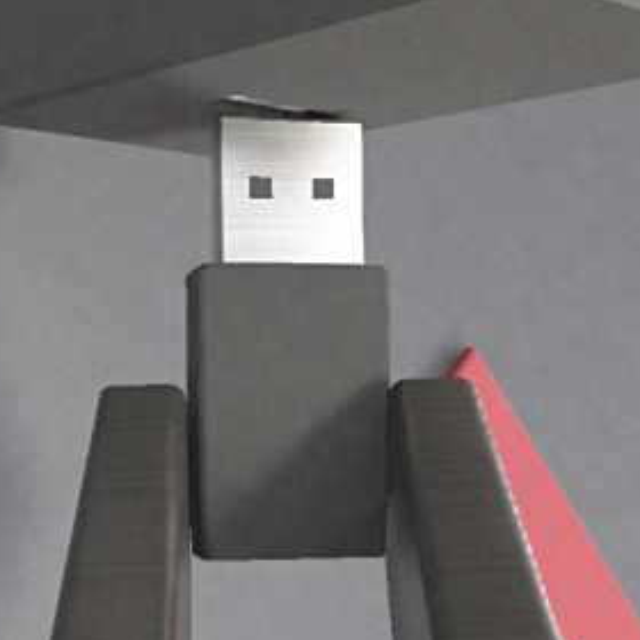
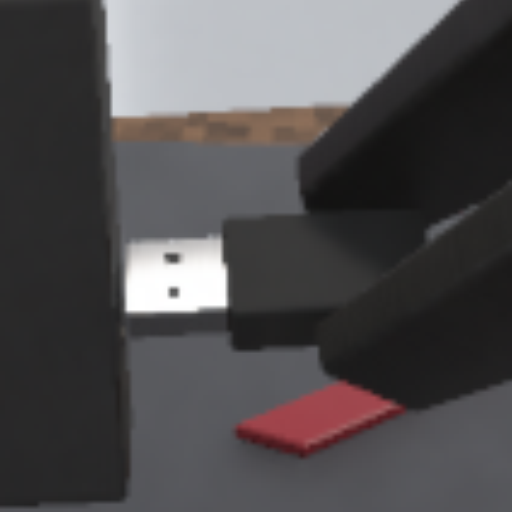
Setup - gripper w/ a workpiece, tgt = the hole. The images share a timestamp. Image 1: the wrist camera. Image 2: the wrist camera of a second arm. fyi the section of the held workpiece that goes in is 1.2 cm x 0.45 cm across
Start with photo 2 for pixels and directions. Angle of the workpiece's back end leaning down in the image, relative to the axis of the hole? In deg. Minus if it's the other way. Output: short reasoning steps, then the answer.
Tip at [127, 290]
30 mm back along its center line: [376, 275]
If it were straight, that would be at [376, 275]
The difference has a component of 0.0 px up in the image
At about 8.41 px/mm, that's 0.0 / 8.41 = 0.0 mm
Its back end leans asin(0.0 / 30) = 0° that way
Answer: 0

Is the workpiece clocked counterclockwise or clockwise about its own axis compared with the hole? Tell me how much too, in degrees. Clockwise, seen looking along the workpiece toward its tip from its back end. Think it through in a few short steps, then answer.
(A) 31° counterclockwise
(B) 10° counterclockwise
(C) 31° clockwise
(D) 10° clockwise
Across its tip, its midline runs from [126, 254] to [128, 327]
Matched to the hole, that would run from [128, 277] to [126, 304]
So it's rolled about 31° counterclockwise
Answer: A

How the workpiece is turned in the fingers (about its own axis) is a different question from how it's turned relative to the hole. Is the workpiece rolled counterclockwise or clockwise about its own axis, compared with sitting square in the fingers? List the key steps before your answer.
Across its tip, its midline runs from [126, 254] to [128, 327]
Square in the fingers, that would run from [126, 248] to [128, 333]
So it's rolled about 12° clockwise
Answer: Clockwise

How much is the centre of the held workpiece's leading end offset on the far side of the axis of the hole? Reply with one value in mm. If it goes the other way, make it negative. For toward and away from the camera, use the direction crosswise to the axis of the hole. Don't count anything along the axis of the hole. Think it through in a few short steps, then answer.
Photo 2: tip at [127, 290], hole at [120, 294]
Photo 1: tip at [285, 123], hole at [270, 110]
Let g be the gap along the axis, d the offset away from photo 2's camera, and s the offset downward in photo 2
s ≈ -0.5 mm
In photo 2 it looks 0.9 mm out along the axis: 1.0 g + 0.04 d = 0.9
In photo 1 it looks 1.3 mm across the axis (right is positive): 0.51 d - 0.86 s = 1.3
Solving: g = 0.8 mm, d = 1.7 mm
Answer: 1.7
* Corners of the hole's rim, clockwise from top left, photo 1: [193, 105], [234, 95], [344, 115], [302, 124]
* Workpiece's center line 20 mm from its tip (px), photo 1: [286, 363]
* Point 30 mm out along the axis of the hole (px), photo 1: [271, 472]
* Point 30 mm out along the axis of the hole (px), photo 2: [371, 279]
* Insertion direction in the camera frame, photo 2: [-0.99, 0.05, 0.09]
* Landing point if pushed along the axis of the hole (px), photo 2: [120, 290]
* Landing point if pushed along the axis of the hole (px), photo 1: [285, 113]

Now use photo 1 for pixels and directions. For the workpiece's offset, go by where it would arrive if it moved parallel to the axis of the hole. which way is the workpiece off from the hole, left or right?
right

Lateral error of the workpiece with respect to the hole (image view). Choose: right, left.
Right
